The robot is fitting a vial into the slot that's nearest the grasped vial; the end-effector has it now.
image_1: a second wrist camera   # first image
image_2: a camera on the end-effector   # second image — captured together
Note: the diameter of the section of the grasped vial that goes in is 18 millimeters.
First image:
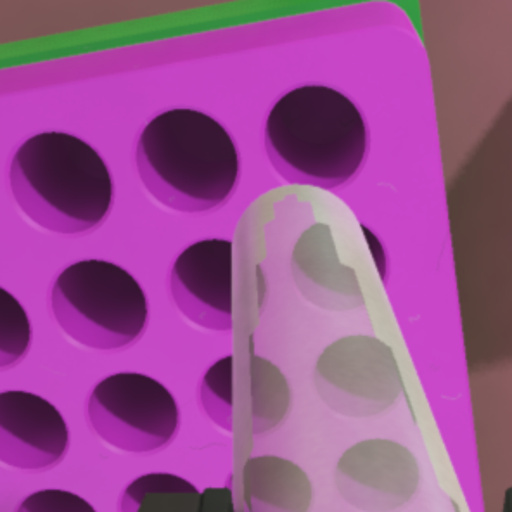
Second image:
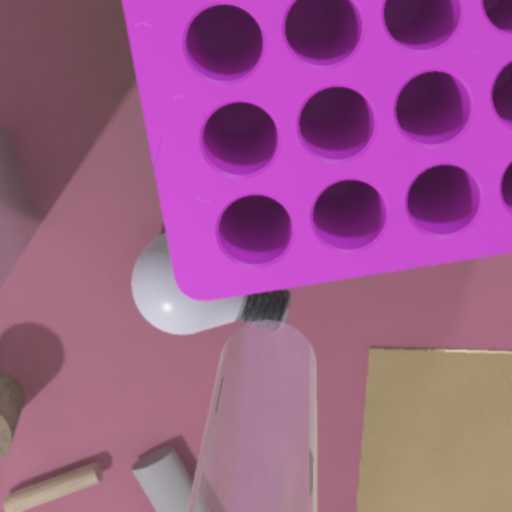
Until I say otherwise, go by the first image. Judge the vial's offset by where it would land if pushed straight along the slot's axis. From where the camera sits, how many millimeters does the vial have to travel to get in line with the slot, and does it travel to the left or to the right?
1 mm, to the right
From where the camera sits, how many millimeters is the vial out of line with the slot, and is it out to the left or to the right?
1 mm, to the left
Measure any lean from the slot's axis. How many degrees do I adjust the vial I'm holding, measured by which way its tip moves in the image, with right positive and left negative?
5°
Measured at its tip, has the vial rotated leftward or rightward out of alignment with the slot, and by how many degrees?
Leftward, 5°
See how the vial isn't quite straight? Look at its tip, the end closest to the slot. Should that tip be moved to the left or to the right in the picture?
Right
